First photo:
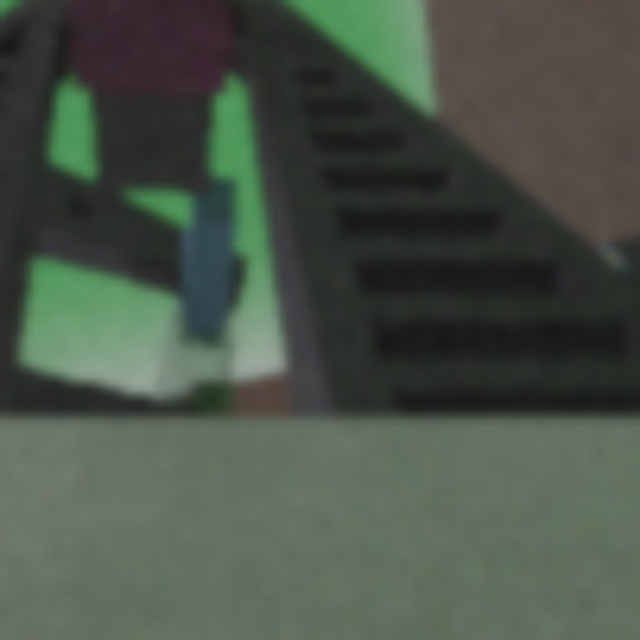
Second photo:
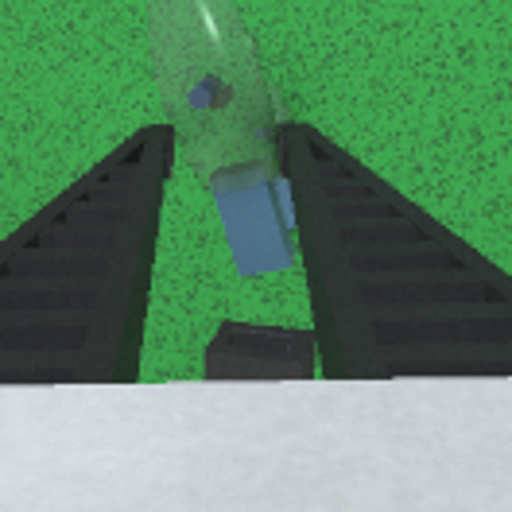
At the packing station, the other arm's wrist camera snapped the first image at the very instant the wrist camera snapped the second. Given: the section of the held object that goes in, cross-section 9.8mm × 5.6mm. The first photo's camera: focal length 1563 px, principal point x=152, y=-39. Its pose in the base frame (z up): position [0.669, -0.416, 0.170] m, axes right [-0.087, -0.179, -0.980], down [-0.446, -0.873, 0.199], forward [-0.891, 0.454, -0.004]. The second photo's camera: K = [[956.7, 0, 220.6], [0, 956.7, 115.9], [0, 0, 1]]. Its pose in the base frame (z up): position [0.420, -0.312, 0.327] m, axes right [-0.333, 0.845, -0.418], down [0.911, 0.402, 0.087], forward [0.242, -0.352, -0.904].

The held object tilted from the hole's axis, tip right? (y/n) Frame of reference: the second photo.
Yes
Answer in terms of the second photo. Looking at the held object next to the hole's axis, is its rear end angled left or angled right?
Left
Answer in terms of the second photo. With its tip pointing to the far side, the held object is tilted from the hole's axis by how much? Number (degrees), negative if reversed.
1
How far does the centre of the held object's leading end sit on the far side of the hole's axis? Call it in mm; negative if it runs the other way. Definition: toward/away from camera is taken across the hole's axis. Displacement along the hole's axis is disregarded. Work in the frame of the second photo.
7.1
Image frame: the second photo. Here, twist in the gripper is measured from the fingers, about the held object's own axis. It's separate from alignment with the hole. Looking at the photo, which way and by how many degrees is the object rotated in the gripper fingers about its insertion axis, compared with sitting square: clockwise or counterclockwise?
clockwise, 13°
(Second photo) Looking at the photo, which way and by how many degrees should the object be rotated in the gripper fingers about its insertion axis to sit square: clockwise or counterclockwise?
counterclockwise, 13°
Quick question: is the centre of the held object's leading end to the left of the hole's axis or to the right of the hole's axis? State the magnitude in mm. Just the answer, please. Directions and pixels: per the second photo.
Right, 1.3 mm
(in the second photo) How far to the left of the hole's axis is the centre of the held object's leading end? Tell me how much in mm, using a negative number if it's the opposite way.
-1.3
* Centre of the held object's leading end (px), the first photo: x=215, y=198
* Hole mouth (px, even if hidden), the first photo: x=155, y=136
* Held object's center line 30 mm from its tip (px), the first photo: x=194, y=381
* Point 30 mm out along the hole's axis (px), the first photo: x=158, y=283
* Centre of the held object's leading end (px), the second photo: x=268, y=266
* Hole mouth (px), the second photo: x=260, y=340
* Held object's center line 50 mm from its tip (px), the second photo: x=187, y=5
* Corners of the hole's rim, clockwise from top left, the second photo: x=236, y=329, x=292, y=335, x=286, y=351, x=227, y=344
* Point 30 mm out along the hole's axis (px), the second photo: x=261, y=179
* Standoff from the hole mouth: 11.3 mm
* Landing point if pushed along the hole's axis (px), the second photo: x=267, y=322
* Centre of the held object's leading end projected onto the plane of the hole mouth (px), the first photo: x=217, y=139
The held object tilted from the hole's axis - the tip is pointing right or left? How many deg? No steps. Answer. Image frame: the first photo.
Right, 5°
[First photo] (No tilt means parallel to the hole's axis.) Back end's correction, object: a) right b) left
a
